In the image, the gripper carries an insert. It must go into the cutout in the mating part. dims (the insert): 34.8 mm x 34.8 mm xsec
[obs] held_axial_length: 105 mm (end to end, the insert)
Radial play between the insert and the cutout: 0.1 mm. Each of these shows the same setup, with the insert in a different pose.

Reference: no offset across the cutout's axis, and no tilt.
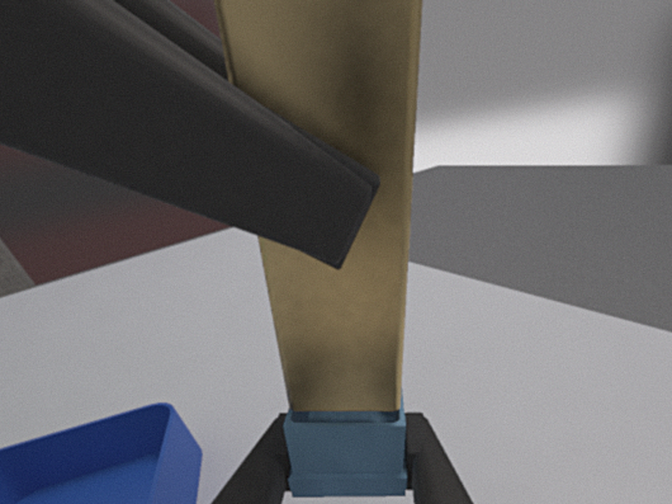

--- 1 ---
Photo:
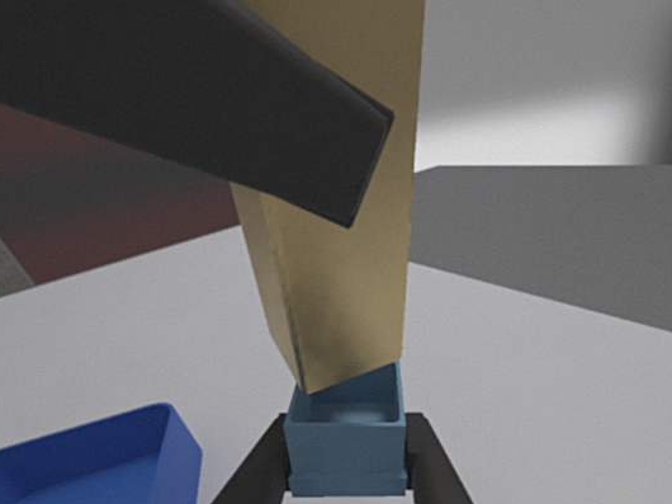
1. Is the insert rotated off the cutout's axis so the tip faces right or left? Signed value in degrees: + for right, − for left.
1
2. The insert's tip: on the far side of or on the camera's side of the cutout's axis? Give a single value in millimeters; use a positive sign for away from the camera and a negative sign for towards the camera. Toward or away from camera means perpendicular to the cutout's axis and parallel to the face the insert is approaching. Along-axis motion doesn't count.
5.8
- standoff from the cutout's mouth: 14.0 mm

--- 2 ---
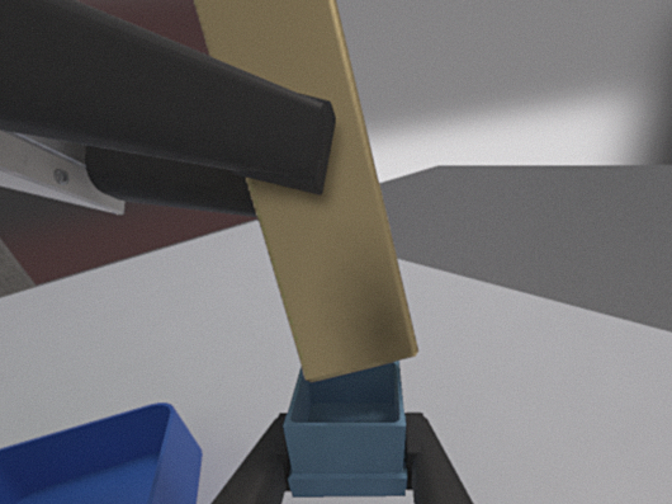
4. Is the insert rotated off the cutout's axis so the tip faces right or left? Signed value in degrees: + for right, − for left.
13
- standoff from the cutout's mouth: 11.1 mm

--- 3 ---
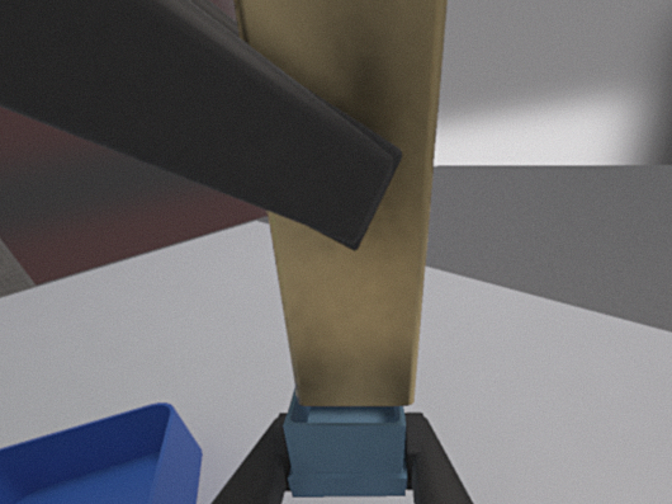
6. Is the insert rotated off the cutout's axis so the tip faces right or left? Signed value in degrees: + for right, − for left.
0
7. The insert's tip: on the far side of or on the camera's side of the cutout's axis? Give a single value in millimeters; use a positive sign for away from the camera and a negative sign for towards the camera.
-3.6
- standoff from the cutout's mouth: 8.3 mm
